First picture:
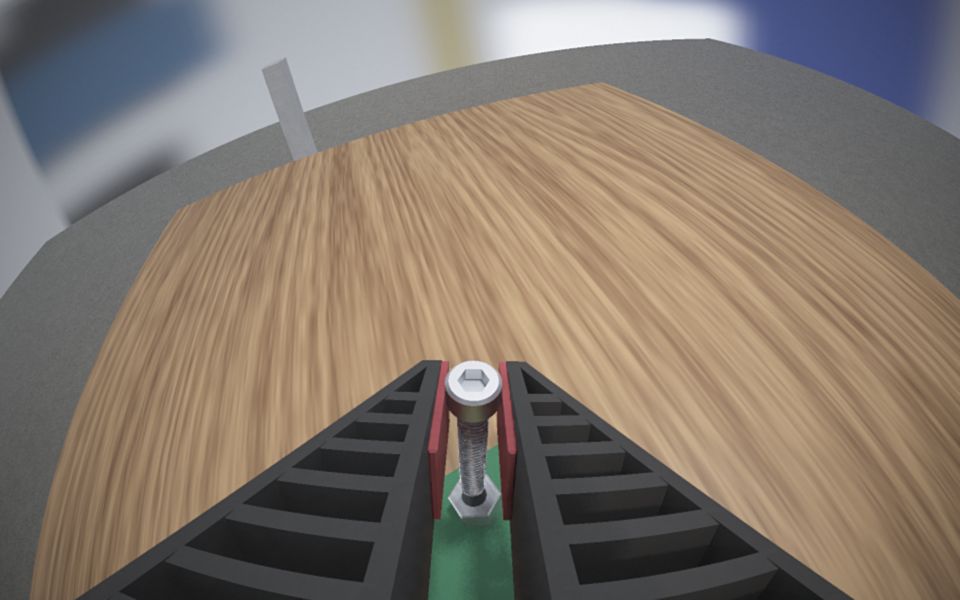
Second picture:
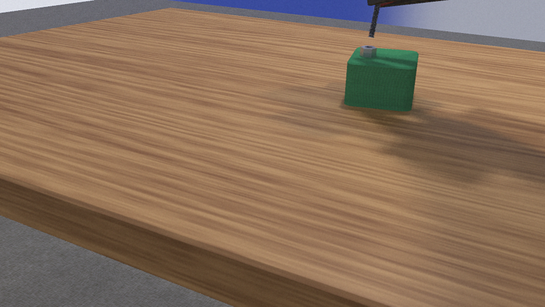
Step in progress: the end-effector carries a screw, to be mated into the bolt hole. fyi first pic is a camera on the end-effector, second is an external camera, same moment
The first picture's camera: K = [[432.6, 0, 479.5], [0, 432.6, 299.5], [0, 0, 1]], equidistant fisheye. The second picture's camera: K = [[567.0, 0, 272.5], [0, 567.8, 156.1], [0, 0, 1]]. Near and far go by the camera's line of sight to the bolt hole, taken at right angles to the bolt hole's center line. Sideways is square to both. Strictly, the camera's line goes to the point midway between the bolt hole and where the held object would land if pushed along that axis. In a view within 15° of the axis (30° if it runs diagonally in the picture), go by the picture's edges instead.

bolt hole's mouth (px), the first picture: (474, 495)
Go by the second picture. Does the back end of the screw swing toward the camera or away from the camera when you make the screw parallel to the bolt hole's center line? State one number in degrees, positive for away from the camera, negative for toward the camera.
-8
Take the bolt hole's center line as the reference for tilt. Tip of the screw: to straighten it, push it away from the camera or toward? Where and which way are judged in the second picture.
Away
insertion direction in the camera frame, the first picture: [0.16, 0.74, 0.66]
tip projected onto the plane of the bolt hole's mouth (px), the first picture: (477, 498)
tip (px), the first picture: (472, 485)
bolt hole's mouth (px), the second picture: (368, 46)
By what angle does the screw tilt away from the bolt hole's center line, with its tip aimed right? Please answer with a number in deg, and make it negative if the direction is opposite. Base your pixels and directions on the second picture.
-6
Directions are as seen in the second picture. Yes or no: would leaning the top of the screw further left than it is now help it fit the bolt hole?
yes
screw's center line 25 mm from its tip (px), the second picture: (377, 7)
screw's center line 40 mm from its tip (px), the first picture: (473, 389)
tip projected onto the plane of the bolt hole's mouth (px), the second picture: (370, 46)
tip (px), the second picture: (371, 37)
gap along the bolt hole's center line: 8.0 mm
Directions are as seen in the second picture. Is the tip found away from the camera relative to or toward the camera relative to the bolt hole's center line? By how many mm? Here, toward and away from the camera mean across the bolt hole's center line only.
away, 0.3 mm
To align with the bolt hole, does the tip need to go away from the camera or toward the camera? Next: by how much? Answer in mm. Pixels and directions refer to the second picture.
toward, 0.3 mm
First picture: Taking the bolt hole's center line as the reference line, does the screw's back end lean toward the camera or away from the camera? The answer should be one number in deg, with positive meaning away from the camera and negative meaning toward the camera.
-4
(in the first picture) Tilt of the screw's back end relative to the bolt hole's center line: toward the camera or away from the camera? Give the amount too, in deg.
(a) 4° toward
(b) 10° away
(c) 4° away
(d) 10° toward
a
